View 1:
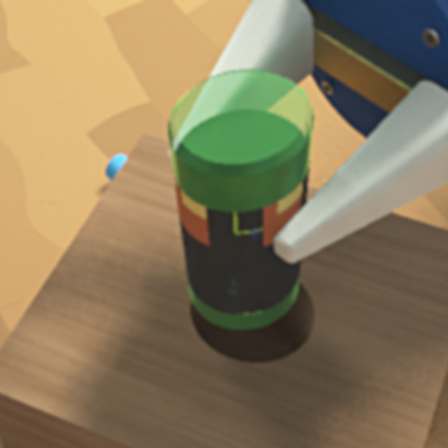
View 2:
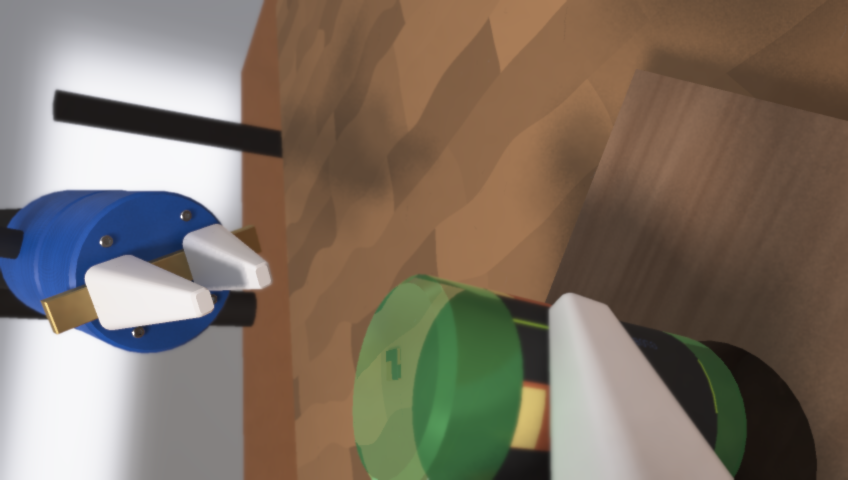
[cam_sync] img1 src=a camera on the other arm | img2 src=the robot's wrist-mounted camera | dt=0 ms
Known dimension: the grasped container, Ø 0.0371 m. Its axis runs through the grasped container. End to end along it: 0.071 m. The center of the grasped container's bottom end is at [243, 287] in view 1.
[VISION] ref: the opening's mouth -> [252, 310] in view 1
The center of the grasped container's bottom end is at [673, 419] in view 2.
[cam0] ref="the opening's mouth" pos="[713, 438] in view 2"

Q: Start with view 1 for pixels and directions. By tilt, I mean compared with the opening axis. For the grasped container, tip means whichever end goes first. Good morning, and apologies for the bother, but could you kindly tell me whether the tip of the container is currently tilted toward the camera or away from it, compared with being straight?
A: Away

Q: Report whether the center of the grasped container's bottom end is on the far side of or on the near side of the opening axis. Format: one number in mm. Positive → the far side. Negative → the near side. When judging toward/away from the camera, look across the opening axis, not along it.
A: -1.7

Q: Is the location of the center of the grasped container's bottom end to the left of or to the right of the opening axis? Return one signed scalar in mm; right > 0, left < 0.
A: -4.7

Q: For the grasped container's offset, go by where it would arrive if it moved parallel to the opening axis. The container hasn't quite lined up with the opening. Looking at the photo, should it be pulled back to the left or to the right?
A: It should be pulled back to the right.
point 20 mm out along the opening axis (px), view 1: [260, 273]
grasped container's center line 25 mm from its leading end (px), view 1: [242, 237]
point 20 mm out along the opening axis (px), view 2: [654, 444]
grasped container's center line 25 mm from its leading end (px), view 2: [589, 406]
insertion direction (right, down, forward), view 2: [0.88, 0.10, 0.47]
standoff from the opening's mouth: 13.4 mm
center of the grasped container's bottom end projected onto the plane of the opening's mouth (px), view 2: [712, 416]
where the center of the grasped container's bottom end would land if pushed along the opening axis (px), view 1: [238, 311]

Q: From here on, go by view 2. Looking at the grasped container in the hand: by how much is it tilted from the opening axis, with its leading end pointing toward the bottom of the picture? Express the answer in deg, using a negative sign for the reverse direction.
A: 8

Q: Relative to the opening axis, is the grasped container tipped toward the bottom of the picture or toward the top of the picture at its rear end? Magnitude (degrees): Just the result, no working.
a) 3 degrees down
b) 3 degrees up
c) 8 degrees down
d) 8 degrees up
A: d
